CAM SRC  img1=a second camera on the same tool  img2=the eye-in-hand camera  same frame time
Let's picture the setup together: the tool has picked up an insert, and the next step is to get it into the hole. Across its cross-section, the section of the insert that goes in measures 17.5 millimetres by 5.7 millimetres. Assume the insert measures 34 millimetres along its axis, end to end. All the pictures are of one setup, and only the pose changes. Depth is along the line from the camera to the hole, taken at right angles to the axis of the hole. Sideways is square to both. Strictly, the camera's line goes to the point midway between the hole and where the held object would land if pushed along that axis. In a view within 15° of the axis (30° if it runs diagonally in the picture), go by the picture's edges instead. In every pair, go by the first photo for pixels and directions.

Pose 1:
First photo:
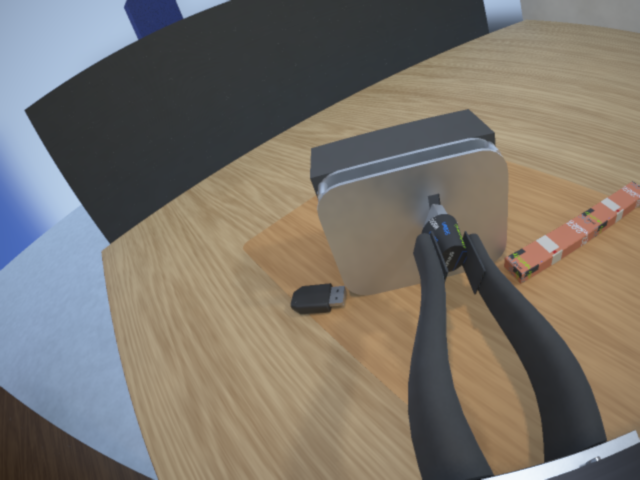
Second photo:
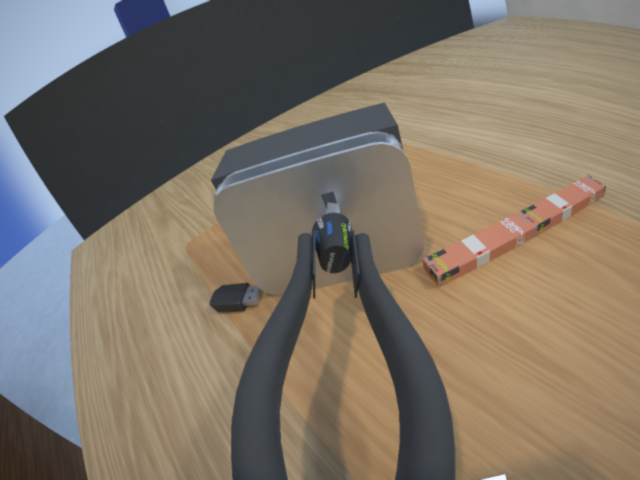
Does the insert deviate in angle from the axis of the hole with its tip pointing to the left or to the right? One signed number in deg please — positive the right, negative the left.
-2.7
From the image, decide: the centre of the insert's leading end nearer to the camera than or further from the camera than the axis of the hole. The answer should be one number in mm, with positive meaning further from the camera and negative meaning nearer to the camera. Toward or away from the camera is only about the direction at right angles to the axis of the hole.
4
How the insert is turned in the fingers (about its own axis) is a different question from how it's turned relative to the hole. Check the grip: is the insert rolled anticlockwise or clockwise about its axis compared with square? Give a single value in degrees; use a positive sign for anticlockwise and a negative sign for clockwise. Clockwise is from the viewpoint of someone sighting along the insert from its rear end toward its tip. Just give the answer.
-8.8
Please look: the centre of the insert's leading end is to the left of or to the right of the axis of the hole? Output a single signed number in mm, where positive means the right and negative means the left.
-4

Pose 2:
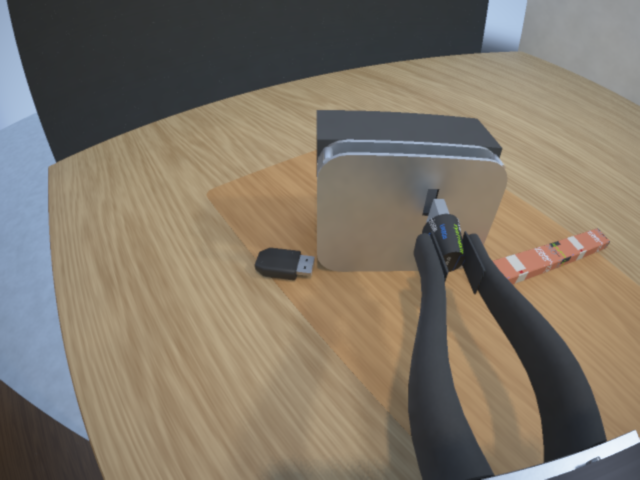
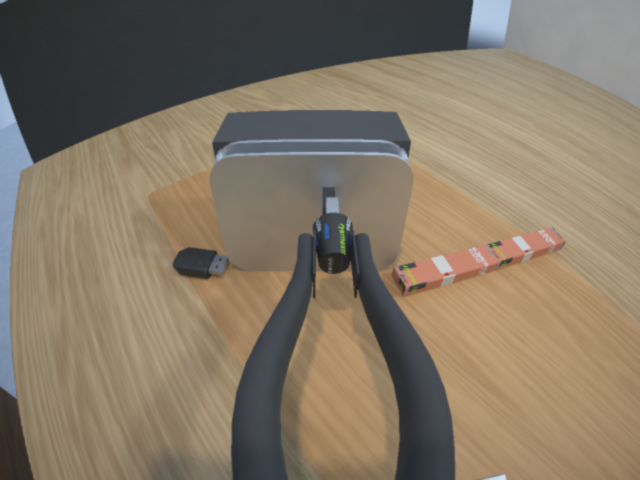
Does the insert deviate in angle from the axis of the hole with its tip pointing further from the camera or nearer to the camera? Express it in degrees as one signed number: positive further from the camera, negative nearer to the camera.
-5.8
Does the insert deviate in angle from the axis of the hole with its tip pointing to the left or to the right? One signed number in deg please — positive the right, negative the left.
2.8
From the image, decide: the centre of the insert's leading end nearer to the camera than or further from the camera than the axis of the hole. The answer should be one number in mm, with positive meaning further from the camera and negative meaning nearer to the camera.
2
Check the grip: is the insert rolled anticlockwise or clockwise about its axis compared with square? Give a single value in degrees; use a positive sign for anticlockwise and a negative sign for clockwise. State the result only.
-0.1
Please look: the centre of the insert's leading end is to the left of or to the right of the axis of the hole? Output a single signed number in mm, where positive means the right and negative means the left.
1

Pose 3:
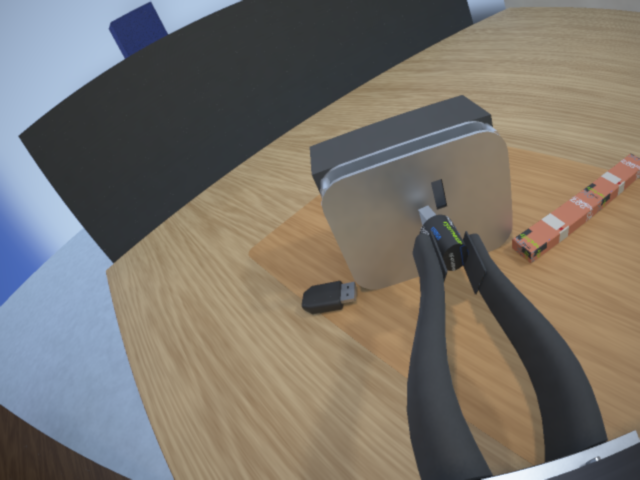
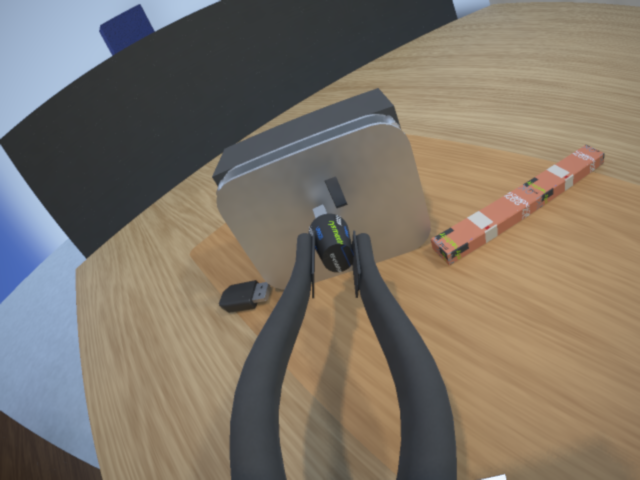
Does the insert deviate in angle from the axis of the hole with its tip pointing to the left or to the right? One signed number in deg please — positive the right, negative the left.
-7.8
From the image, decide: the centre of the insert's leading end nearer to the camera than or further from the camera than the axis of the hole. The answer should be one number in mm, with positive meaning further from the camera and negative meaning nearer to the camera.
7
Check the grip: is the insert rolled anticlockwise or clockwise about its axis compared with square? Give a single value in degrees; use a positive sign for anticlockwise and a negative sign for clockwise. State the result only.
22.4
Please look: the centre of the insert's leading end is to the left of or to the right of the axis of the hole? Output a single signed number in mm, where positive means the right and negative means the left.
-13
